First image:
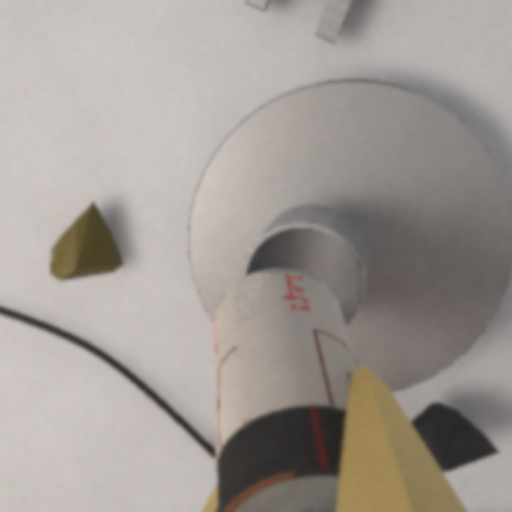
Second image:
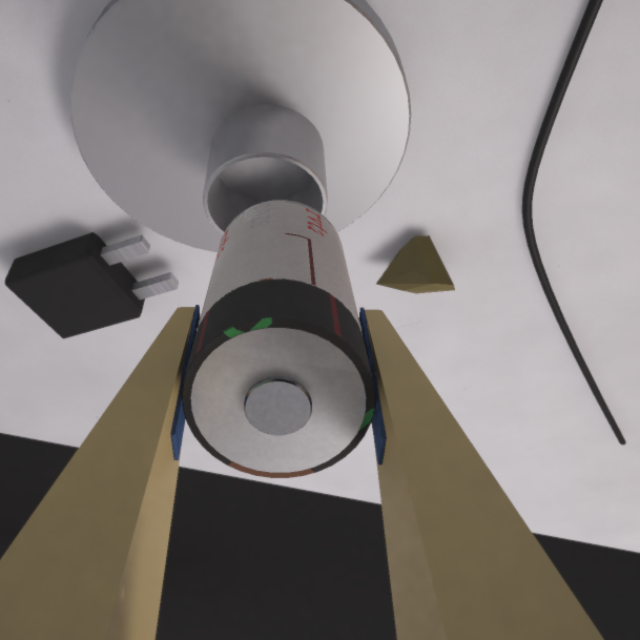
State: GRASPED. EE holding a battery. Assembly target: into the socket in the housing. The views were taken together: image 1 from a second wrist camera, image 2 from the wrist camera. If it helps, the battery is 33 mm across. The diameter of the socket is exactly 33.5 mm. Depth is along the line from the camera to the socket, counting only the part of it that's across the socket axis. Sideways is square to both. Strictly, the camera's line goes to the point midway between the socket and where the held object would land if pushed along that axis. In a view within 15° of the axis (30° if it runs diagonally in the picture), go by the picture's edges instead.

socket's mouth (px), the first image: (302, 284)
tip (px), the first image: (277, 321)
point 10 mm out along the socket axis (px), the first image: (297, 296)
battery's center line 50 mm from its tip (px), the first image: (302, 478)
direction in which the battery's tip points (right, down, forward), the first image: [-0.11, -0.64, 0.76]
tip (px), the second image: (280, 259)
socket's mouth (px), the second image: (265, 204)
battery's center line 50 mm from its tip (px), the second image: (278, 367)
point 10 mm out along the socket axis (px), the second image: (264, 227)
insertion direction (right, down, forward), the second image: [0.03, -0.68, 0.73]
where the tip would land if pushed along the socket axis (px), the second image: (281, 205)
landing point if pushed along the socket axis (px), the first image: (289, 293)
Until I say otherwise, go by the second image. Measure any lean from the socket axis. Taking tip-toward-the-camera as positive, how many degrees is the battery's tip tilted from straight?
-21 degrees
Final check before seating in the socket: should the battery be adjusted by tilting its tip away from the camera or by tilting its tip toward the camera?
It should be adjusted by tilting its tip 21° toward the camera.
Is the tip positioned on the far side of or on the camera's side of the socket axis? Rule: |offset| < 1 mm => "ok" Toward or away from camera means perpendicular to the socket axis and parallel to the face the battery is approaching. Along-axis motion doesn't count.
ok
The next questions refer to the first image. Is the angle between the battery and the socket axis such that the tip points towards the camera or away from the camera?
towards
